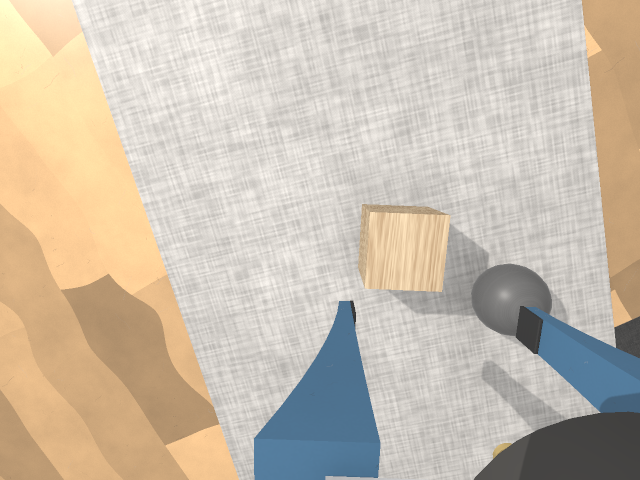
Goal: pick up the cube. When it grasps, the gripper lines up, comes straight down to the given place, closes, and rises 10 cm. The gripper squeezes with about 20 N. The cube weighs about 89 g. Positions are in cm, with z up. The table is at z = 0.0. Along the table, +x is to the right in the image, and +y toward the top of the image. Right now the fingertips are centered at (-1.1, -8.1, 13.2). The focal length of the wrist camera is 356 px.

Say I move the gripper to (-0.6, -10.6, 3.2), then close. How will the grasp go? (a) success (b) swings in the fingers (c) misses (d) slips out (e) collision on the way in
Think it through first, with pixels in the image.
Open fingertips: (348, 294) and (450, 297)
Their height above the table: 3.2 cm
Way in: clear.
Between the pads: nothing. They close 0.4 cm to the side of it.
Answer: c

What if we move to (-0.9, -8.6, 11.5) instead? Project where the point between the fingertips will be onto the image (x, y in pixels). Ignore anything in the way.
(427, 315)

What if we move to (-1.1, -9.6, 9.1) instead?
(412, 315)
